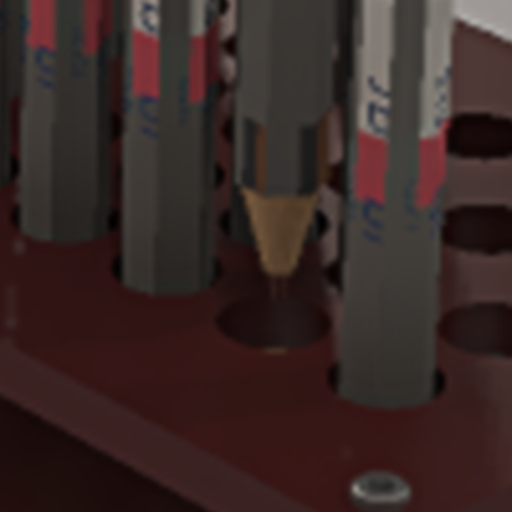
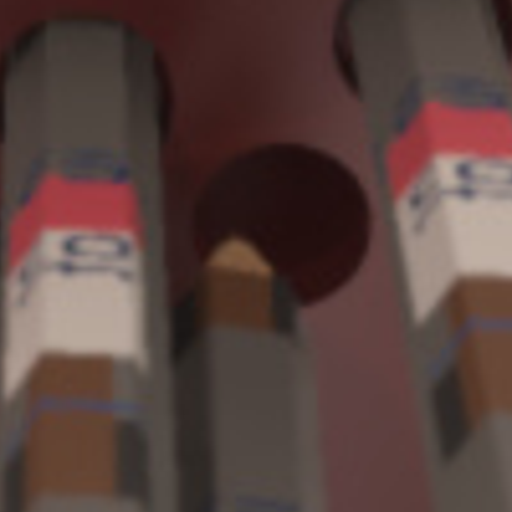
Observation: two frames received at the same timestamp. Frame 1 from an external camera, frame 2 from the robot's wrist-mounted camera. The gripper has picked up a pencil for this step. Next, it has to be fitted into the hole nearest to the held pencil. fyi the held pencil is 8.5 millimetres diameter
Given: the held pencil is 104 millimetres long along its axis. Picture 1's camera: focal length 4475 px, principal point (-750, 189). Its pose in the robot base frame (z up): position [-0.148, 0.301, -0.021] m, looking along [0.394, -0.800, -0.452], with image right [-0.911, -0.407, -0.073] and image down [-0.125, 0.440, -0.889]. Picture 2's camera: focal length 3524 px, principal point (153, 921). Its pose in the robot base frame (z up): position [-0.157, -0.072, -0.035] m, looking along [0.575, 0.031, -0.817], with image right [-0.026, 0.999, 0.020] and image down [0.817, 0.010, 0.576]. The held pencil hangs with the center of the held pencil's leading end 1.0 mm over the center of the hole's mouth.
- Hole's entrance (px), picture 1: (273, 322)
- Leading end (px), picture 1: (277, 298)
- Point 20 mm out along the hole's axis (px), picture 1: (280, 126)
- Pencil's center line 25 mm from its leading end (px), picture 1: (285, 48)
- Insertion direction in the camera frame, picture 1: [0.07, 0.89, 0.45]
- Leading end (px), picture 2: (234, 239)
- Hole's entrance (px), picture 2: (282, 228)
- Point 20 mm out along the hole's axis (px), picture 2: (301, 385)
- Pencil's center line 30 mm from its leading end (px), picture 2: (242, 492)
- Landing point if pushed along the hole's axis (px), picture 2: (233, 231)
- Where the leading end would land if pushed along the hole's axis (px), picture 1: (277, 308)

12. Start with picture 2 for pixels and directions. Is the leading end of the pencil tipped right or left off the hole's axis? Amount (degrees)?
Right, 1°
